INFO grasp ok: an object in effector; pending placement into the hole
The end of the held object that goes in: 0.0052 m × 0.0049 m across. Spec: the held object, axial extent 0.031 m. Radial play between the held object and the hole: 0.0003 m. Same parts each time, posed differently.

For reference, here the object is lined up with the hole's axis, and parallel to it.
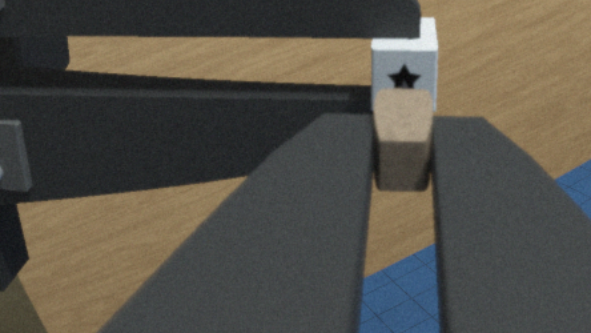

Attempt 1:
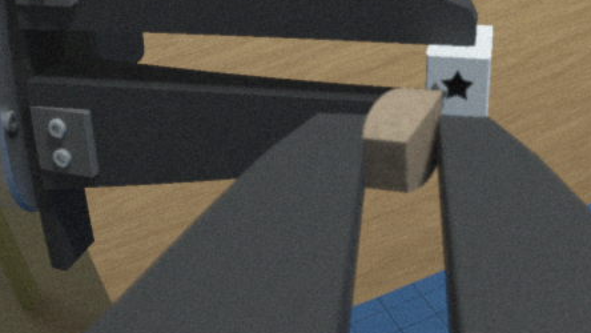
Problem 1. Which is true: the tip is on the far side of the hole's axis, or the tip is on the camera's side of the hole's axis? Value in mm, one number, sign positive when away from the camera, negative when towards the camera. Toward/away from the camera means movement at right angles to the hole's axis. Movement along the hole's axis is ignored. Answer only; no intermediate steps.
-2

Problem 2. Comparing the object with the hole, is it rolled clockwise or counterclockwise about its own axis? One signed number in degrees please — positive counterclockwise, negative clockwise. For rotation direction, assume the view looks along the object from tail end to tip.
3
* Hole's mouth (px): (457, 86)
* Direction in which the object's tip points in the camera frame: [0.29, -0.26, 0.92]
